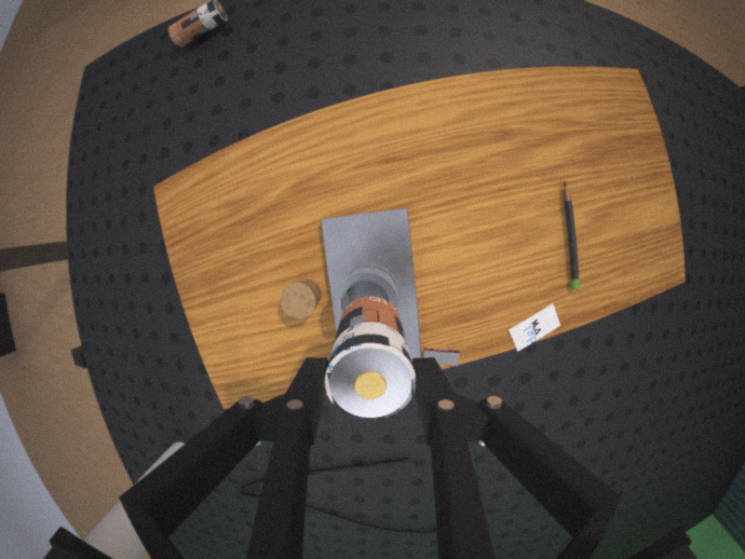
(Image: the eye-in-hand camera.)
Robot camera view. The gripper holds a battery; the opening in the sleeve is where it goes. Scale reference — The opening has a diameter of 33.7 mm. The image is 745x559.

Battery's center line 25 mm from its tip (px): [370, 344]

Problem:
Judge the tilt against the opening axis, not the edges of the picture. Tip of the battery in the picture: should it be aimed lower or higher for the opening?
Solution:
lower

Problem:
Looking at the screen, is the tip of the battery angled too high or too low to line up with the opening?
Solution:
Too high
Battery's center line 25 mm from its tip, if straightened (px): [366, 341]
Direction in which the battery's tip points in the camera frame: [0.00, -0.23, 0.97]
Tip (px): [370, 325]

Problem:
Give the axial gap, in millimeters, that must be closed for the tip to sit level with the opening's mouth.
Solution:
Hard to tell when looking along the axis: probably 42 to 66 mm. A look from the side would help.
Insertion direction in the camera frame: [0.08, -0.17, 0.98]
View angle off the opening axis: 14°

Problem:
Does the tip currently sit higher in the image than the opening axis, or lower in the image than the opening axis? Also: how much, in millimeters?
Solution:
2.2 mm higher

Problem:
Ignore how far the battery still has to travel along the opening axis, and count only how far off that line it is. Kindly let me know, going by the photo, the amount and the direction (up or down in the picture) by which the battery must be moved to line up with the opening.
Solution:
Down, 2.2 mm
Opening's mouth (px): [365, 304]
